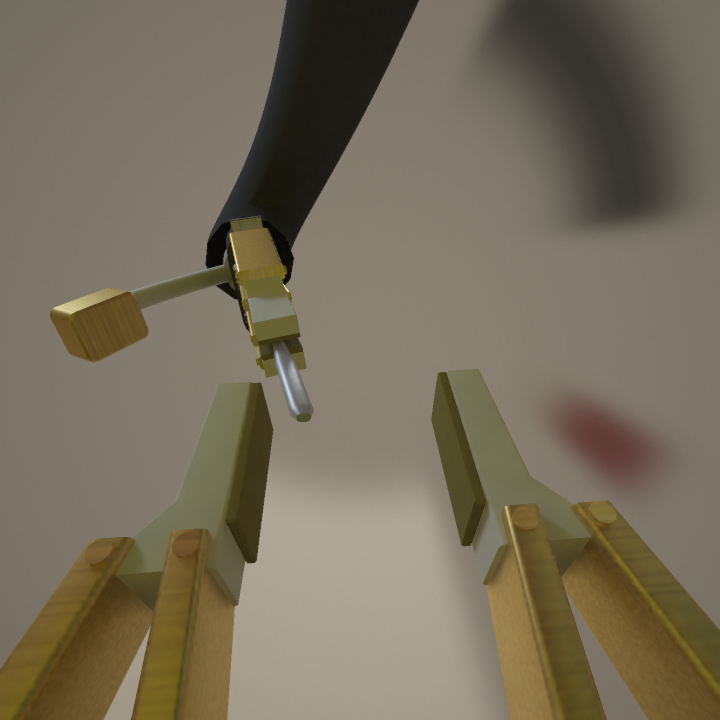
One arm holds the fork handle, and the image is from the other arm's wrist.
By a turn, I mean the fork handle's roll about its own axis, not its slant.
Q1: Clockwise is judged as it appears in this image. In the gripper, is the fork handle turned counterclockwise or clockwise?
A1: clockwise

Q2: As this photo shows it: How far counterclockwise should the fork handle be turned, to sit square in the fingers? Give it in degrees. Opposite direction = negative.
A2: 14.1

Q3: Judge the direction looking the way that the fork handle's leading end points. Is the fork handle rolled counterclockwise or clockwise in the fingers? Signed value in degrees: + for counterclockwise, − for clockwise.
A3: 14.1

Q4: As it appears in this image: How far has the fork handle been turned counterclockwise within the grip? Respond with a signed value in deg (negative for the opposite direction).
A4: -14.1
